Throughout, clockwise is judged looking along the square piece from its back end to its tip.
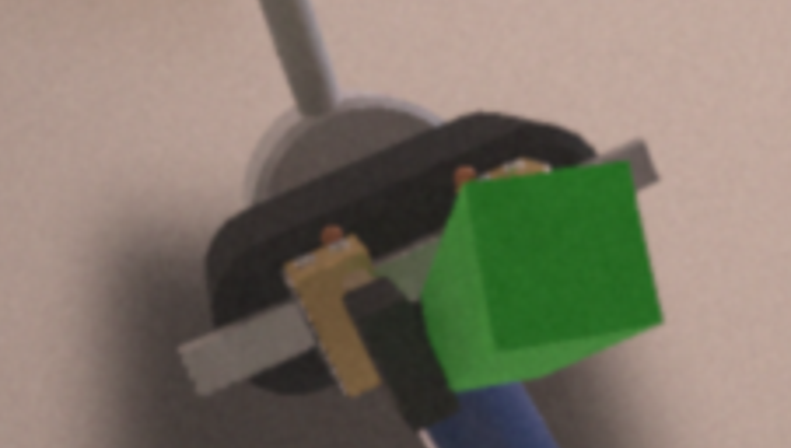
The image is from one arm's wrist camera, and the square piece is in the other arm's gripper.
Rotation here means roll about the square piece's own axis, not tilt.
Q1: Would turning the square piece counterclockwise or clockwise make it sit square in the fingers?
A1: Clockwise
